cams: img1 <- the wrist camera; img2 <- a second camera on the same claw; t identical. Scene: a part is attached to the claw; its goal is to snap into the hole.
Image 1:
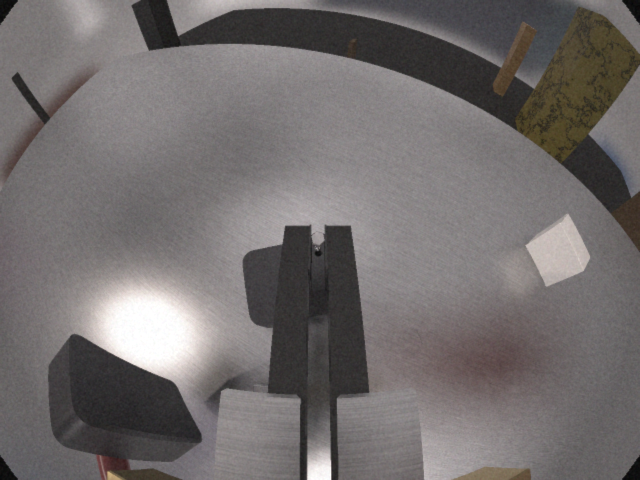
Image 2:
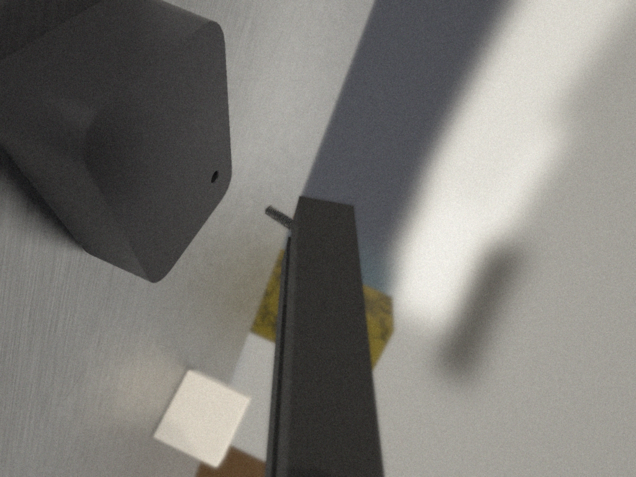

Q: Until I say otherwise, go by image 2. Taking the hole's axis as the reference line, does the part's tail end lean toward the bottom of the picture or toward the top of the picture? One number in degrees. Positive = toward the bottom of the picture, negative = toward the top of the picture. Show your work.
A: Tip at [267, 209]
10 mm back along its center line: [299, 230]
If it were straight, that would be at [303, 224]
The difference has a component of 6.3 px toward the bottom of the picture
At about 4.02 px/mm, that's 6.3 / 4.02 = 1.6 mm
Its tail end leans asin(1.6 / 10) = 9° that way, so its tip points toward the top of the picture
So: +9

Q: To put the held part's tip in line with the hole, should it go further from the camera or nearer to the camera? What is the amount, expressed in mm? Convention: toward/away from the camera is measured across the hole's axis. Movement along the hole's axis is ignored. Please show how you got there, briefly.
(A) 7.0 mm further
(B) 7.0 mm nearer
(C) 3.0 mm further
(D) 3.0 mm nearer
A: Image 2: tip at [267, 209], hole at [215, 177]
Image 1: tip at [317, 247], hole at [318, 252]
Let g be the gap along the axis, d the offset away from image 2's camera, and s the offset downward in image 2
s ≈ 2.2 mm
In image 2 it looks 14.6 mm out along the axis: 0.93 g + 0.37 d = 14.6
In image 1 it looks -0.4 mm across the axis (right is positive): 0.68 d + 0.74 s = -0.4
Solving: g = 16.9 mm, d = -3.0 mm
So: C

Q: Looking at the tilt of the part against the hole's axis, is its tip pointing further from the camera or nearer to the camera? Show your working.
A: If it were straight, the part would be seen about 77° from end-on
It's seen about 68° from end-on
Its tail end leans 77 - 68 = 9° nearer to the camera, so its tip points further from the camera
So: Further
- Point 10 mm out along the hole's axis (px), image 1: [318, 245]
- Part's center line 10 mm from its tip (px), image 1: [317, 243]
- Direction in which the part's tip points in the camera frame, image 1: [-0.02, 0.19, 0.98]
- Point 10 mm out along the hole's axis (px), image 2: [249, 192]
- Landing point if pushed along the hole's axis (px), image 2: [207, 183]
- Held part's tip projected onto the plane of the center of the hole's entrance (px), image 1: [317, 259]

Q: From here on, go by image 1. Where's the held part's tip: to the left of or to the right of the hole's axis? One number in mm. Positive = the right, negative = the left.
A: -0.4
